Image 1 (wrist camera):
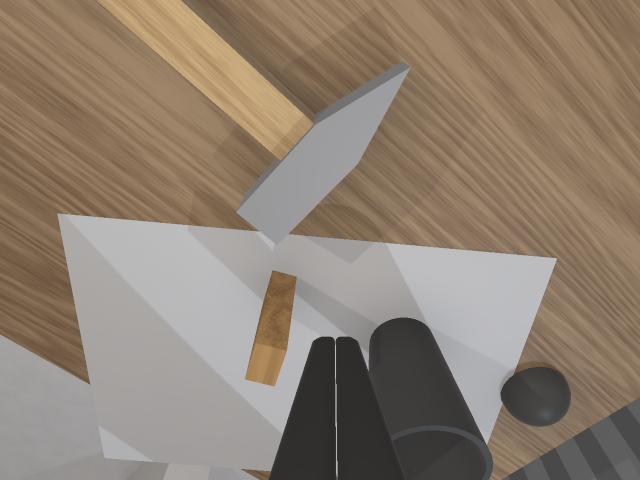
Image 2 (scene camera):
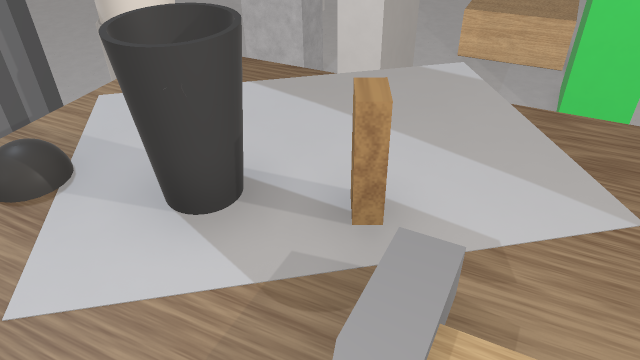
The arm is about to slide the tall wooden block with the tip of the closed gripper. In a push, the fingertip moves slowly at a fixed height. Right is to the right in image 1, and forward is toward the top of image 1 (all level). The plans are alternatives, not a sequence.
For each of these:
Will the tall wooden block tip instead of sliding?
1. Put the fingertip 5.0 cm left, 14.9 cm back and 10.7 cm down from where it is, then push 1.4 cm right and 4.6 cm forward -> Yes
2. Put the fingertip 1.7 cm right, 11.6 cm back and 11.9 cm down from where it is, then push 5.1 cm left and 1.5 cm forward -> Yes
